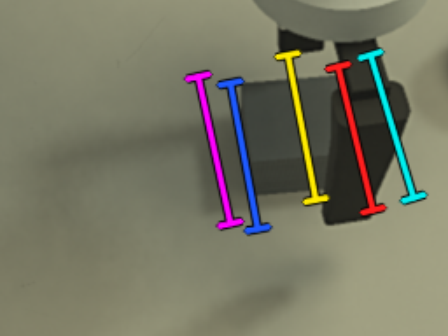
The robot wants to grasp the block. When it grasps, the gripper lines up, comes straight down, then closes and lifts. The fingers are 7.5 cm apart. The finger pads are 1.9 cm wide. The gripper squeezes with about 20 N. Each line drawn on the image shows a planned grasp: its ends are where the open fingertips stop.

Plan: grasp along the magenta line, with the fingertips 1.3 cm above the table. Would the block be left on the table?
Yes
